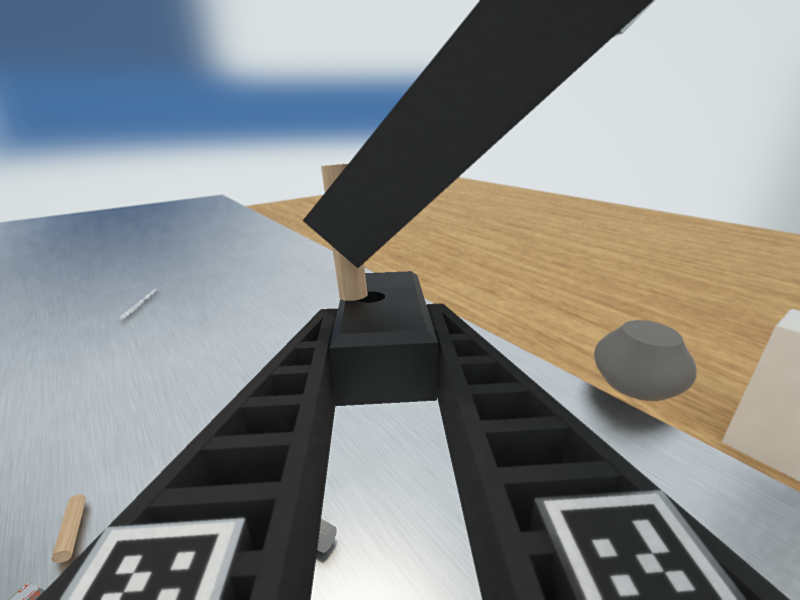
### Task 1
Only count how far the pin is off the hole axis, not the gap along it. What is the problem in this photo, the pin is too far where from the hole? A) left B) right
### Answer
A
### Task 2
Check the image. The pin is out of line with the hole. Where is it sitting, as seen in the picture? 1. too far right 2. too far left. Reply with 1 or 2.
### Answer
2
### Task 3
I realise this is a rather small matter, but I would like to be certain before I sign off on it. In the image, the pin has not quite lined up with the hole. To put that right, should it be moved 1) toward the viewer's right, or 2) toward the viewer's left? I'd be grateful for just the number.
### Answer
1
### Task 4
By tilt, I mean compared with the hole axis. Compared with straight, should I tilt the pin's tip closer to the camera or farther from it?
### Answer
Farther from the camera.
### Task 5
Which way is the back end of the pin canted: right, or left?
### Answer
It's canted left.
